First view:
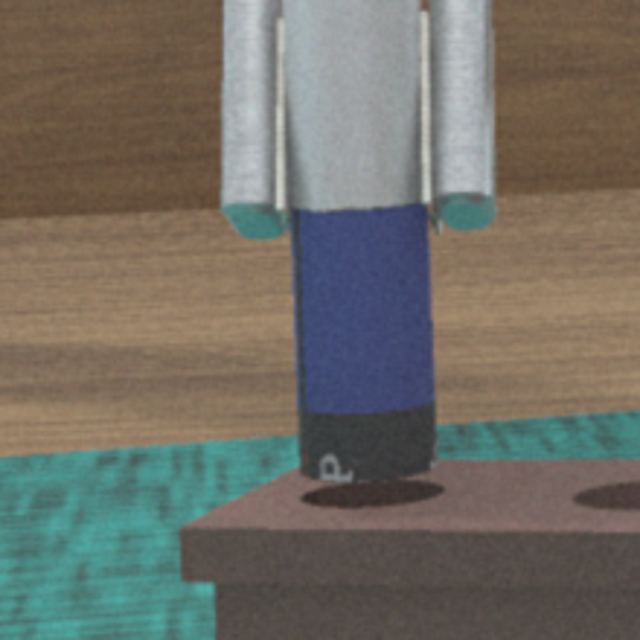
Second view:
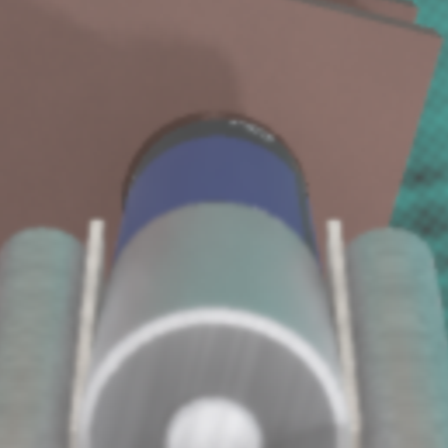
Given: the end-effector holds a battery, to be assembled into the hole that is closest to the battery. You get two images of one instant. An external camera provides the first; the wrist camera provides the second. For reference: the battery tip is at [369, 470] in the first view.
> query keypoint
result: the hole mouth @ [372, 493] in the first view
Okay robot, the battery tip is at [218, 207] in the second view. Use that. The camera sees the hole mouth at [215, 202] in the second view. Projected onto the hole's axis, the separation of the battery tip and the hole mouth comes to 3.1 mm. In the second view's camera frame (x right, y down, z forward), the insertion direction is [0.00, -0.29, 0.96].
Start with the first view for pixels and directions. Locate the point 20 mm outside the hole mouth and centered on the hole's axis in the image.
[366, 341]
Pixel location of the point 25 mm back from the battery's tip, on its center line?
[362, 280]
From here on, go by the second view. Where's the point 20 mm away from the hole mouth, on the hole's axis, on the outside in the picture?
[215, 253]
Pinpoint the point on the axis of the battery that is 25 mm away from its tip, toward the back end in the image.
[216, 275]
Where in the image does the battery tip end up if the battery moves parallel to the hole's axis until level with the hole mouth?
[218, 199]
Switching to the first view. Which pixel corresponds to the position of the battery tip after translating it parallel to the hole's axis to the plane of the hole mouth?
[370, 494]
